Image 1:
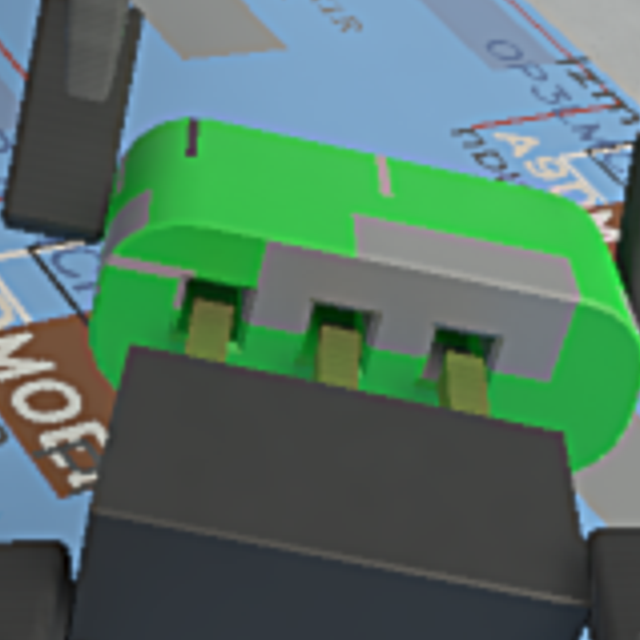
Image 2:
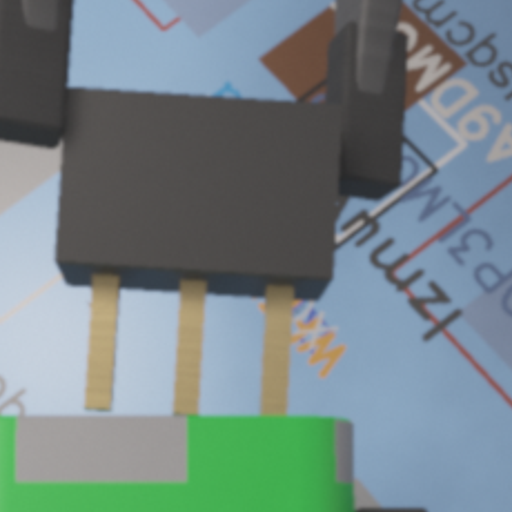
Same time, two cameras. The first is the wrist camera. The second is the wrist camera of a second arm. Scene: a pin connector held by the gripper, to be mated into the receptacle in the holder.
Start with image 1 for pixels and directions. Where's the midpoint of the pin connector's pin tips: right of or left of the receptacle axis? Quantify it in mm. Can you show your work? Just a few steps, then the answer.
Tip at [336, 345], receptacle at [336, 338]
Gap along the axis ≈ 1.0 mm
Pushed straight in, it lands at [336, 340]
Its miss has a component of 0.7 px left
Scale that way ≈ 10.59 px/mm
Offset = 0.7 / 10.59 = 0.1 mm
Answer: Left, 0.1 mm
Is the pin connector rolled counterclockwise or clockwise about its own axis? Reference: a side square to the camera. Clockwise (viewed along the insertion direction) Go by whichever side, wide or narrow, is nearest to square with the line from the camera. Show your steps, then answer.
Across its tip, its midline runs from [191, 315] to [478, 375]
Square to the camera, that would run from [189, 340] to [483, 351]
So it's rolled about 11° clockwise
Answer: Clockwise
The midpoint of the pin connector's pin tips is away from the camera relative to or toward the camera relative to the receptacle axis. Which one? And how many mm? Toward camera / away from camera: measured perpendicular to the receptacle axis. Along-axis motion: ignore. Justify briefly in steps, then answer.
Image 1: tip at [336, 345], receptacle at [336, 338]
Image 2: tip at [185, 415], receptacle at [185, 421]
Let g be the gap along the axis, d the offset away from image 1's camera, and s the offset to the right in image 1
s ≈ -0.1 mm
In image 1 it looks 0.7 mm out along the axis: 0.49 g + 0.87 d = 0.7
In image 2 it looks 0.9 mm out along the axis: 1.0 g - 0.1 d + 0.03 s = 0.9
Solving: g = 0.9 mm, d = 0.3 mm
Answer: Away, 0.3 mm
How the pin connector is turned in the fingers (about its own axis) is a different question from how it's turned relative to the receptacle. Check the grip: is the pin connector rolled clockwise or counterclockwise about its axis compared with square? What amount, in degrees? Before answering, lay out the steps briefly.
Across its tip, its midline runs from [191, 315] to [478, 375]
Square in the fingers, that would run from [190, 349] to [483, 342]
So it's rolled about 15° clockwise
Answer: Clockwise, 15 degrees
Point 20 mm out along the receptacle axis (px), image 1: [346, 454]
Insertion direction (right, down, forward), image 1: [-0.05, -0.54, 0.84]
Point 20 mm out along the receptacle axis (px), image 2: [185, 278]
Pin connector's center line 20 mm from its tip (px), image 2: [194, 272]
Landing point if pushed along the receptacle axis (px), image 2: [185, 422]
